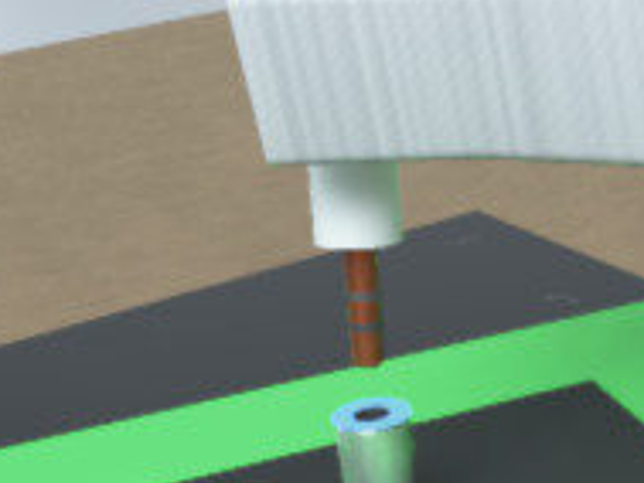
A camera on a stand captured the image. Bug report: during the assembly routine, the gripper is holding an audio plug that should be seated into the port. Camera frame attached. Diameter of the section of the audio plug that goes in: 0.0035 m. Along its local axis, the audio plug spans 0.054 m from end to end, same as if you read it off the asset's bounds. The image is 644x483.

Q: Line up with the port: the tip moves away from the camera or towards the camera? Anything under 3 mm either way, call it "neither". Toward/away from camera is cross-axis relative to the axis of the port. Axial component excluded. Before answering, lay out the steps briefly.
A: Tip at (369, 366), port at (371, 414)
Gap along the axis ≈ 6.1 mm
Pushed straight in, it lands at (376, 417)
Its miss has a component of 3.4 px towards the camera
Scale that way ≈ 3.62 px/mm
Offset = 3.4 / 3.62 = 0.9 mm
So: neither
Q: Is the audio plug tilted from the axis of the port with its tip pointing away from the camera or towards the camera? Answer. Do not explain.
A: Towards
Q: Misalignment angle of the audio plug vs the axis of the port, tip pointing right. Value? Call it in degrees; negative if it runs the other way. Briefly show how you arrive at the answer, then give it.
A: Tip at (369, 366)
20 mm back along its center line: (355, 185)
If it were straight, that would be at (343, 192)
The difference has a component of 13.0 px right
At about 9.74 px/mm, that's 13.0 / 9.74 = 1.3 mm
Its upper end leans asin(1.3 / 20) = 4° that way, so its tip points left
So: -4
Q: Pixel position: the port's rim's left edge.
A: (352, 417)
